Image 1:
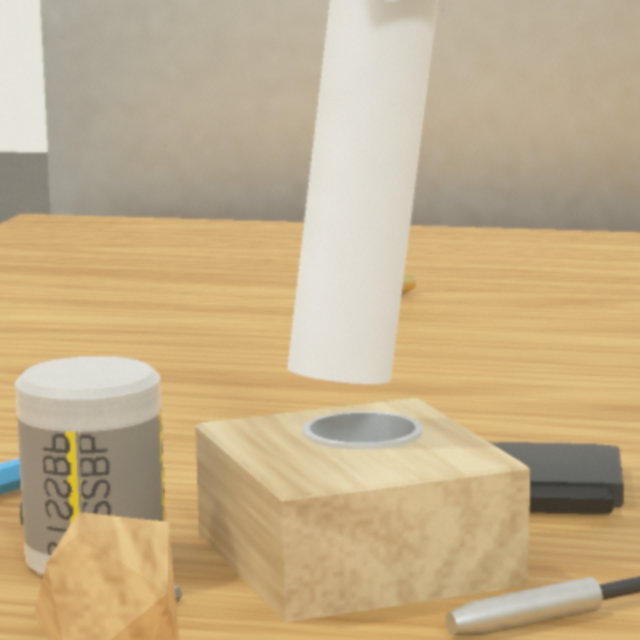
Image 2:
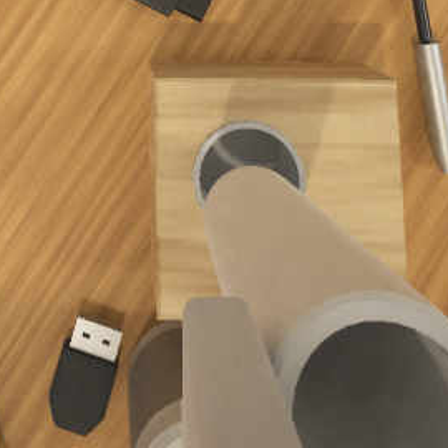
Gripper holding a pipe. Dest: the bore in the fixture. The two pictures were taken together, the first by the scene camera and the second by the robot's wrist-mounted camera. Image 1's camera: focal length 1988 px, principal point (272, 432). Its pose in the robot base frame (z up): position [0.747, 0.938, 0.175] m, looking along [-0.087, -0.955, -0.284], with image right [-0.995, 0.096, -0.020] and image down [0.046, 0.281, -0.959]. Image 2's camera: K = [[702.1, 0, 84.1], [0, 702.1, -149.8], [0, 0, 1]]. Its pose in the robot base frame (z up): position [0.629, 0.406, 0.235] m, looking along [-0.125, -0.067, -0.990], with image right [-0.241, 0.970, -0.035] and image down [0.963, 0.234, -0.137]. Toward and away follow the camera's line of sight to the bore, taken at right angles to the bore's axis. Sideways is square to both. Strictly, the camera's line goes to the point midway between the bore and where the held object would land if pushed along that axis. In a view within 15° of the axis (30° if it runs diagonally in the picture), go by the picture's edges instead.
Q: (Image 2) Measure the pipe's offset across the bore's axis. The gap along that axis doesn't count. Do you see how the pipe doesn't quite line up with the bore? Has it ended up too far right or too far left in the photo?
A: It's ended up too far left.

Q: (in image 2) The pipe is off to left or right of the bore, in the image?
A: Left

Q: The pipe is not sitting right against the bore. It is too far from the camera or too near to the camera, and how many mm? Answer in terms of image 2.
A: Too far from the camera, by 4 mm.

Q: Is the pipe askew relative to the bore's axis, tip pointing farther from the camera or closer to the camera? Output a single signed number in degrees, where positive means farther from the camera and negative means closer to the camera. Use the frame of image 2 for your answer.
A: +10

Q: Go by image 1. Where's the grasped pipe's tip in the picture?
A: (339, 374)

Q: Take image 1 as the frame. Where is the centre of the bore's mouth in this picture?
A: (362, 427)

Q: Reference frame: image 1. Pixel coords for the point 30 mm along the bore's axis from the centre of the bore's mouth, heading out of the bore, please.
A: (361, 312)

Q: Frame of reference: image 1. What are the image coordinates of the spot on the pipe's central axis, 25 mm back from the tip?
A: (351, 275)

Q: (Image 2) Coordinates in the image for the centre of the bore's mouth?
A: (249, 180)

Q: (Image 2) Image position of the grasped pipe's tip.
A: (255, 222)

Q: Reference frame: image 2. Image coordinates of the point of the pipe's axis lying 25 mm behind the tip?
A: (271, 246)

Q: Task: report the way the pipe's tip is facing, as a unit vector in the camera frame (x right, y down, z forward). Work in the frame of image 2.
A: [0.10, 0.29, 0.95]

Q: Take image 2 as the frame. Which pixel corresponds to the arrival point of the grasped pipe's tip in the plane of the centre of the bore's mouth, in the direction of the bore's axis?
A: (244, 202)

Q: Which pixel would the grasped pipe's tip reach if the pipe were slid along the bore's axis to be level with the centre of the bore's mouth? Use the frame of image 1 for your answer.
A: (339, 428)
